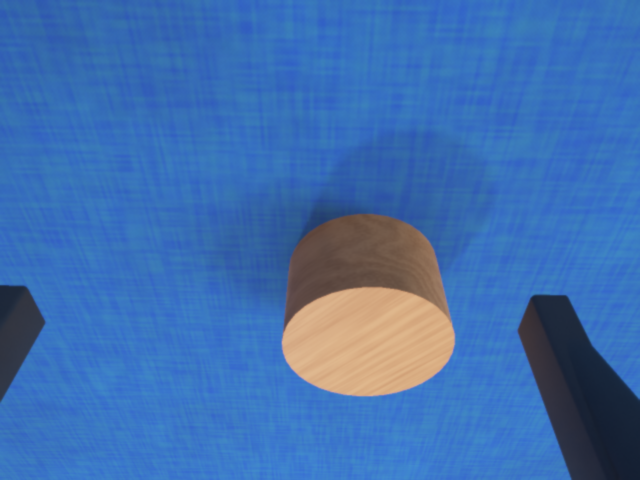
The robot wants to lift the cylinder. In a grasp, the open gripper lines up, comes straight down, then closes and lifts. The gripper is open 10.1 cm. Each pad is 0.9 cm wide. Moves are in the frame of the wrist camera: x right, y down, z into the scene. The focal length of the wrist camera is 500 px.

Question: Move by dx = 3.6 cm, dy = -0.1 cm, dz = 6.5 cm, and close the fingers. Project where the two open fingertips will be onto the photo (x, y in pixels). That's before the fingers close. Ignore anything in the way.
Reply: (252, 277) and (551, 282)

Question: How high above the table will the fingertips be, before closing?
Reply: 1.4 cm

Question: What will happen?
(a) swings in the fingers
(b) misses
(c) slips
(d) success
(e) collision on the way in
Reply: d
